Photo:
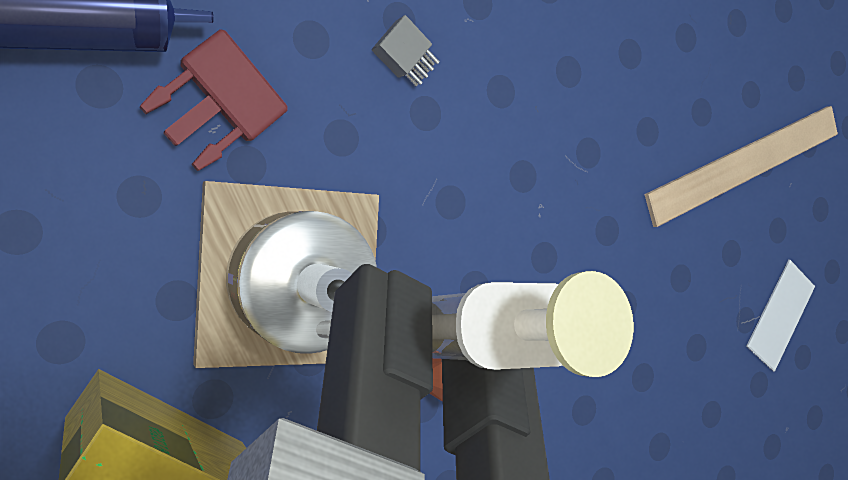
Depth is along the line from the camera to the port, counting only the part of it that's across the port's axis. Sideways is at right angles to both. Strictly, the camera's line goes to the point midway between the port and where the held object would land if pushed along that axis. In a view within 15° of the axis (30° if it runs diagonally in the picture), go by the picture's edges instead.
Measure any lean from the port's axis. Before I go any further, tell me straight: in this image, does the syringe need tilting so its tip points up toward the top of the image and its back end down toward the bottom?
Yes
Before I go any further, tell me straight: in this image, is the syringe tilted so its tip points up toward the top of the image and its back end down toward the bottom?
No
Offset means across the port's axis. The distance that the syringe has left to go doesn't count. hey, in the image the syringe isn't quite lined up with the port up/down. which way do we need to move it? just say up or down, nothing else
up
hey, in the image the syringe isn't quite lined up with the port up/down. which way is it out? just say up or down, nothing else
down
